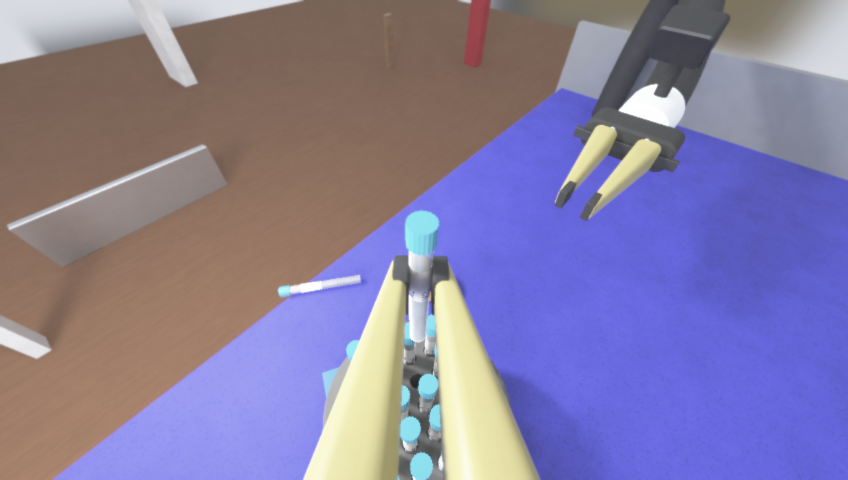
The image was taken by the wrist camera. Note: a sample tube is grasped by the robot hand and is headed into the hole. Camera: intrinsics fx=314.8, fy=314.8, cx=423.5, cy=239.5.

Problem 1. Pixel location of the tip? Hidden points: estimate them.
(418, 335)
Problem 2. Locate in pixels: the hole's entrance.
(417, 381)
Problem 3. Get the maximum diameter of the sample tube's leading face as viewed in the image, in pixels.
15 px
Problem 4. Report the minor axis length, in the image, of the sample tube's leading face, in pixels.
14 px
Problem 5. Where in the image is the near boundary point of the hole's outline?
(416, 388)
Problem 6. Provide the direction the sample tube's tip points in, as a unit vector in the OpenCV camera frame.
[-0.03, 0.65, 0.76]
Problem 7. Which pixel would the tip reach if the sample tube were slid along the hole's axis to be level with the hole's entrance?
(416, 379)
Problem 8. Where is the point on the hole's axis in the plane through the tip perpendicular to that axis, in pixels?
(418, 336)
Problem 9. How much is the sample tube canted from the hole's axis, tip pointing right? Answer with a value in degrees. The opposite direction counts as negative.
0
